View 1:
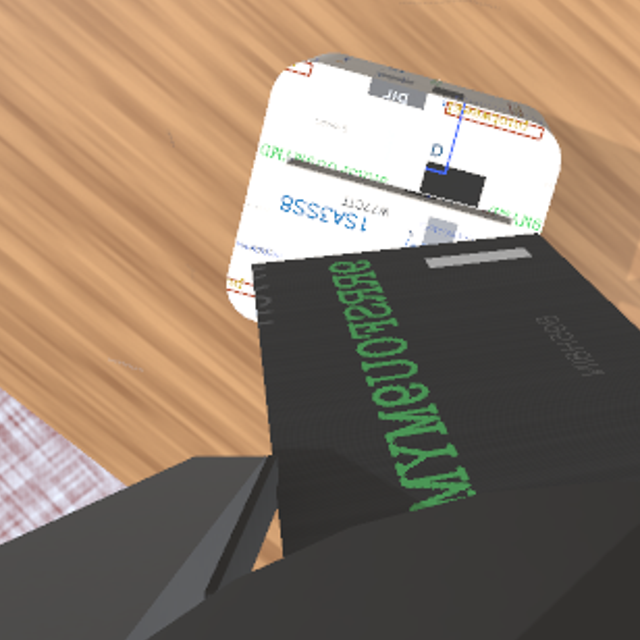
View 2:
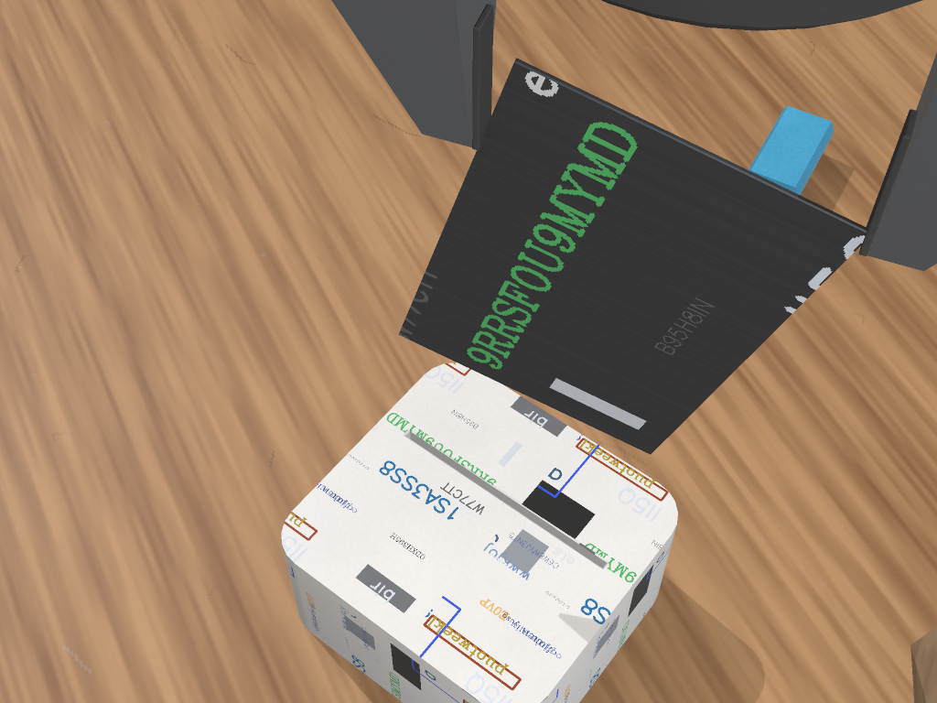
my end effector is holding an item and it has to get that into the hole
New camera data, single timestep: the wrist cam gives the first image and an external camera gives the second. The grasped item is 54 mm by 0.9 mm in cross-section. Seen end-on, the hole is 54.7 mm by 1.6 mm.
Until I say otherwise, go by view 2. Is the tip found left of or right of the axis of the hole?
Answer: right
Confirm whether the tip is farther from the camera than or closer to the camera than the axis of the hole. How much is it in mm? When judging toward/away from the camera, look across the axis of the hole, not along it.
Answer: 3 mm closer
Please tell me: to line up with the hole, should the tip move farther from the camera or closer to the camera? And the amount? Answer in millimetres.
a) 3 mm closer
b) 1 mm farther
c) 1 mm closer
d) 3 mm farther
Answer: d
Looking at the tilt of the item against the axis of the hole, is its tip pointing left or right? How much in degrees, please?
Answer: 14° left
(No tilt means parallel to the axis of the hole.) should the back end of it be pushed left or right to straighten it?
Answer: left
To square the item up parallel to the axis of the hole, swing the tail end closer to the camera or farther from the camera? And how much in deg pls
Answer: 10° farther
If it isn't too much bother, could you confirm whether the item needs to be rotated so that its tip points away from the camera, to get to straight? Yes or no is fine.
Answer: No
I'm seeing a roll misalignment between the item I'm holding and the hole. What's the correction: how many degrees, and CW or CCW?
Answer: 17° CW
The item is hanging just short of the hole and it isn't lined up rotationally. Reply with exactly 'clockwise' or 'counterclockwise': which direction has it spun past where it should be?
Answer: counterclockwise
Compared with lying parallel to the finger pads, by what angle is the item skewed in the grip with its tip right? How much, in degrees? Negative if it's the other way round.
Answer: -16
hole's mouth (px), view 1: [399, 191]
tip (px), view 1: [400, 249]
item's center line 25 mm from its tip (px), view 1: [430, 303]
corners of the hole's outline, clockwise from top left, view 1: [290, 157], [509, 217], [507, 224], [288, 164]
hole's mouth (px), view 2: [503, 496]
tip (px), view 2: [525, 393]
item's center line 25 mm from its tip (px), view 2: [563, 338]
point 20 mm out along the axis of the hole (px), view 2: [505, 448]
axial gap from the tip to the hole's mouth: 45 mm
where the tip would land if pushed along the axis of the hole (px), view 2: [518, 507]
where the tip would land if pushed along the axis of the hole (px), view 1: [417, 197]
